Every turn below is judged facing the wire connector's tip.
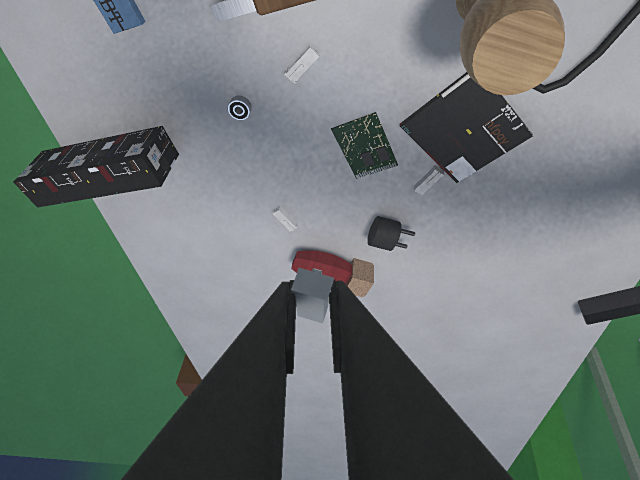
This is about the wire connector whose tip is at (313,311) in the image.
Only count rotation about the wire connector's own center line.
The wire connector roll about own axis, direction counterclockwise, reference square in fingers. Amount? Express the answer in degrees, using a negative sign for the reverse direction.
18
